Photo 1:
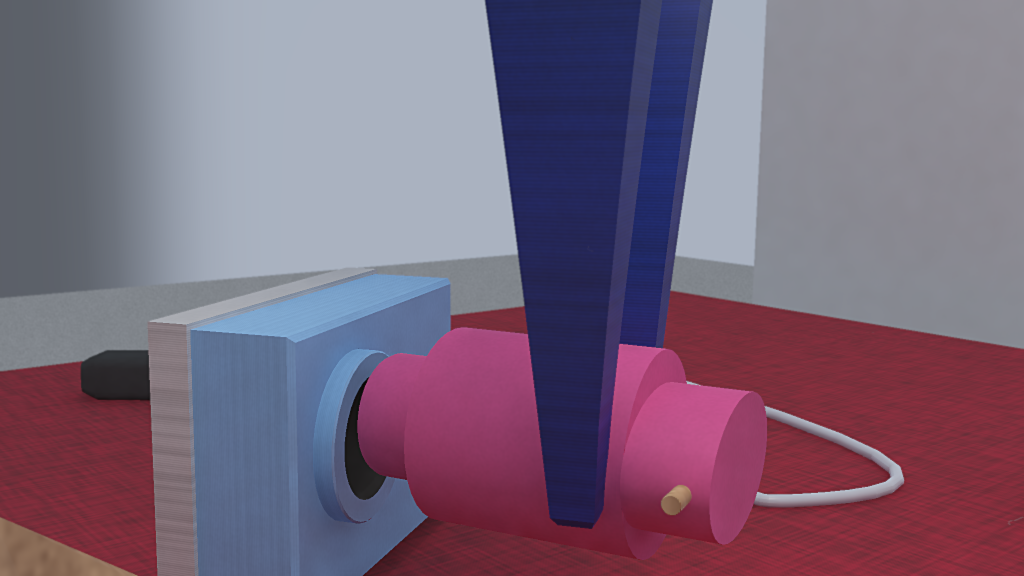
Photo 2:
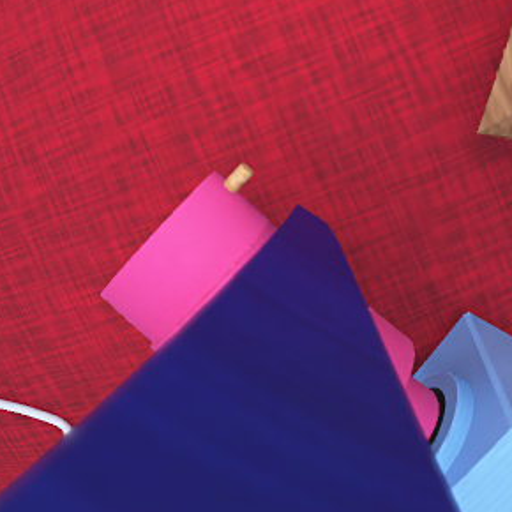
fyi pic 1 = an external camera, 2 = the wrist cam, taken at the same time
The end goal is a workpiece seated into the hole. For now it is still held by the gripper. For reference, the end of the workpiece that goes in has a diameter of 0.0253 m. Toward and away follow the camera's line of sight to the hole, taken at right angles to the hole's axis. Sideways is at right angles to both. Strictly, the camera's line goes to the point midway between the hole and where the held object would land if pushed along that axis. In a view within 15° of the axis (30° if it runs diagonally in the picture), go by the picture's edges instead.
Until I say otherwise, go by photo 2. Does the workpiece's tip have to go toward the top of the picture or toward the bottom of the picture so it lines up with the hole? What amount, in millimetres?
Up, 1 mm

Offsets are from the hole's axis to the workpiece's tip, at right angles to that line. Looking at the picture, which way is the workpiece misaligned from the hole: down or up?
Down

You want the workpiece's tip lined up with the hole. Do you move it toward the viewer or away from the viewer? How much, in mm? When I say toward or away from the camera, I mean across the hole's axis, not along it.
Away, 6 mm

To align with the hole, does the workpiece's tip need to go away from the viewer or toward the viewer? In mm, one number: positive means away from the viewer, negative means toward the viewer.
6

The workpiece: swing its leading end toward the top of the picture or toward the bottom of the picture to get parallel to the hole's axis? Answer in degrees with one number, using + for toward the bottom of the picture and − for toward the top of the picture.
-8

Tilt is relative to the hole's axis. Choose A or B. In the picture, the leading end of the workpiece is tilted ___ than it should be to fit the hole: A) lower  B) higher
A
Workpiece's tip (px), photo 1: (390, 413)
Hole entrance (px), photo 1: (372, 436)
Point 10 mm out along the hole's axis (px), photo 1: (416, 441)
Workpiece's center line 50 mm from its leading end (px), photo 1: (619, 447)
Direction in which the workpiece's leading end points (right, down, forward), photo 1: [-0.90, -0.08, 0.43]
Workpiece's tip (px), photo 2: (401, 434)
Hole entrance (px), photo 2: (412, 432)
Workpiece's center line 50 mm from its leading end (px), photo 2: (234, 306)
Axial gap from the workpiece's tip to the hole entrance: 5 mm
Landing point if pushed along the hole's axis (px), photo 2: (418, 441)
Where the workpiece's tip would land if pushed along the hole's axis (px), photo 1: (368, 411)

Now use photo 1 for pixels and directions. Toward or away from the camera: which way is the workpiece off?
Toward the camera

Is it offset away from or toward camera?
Toward
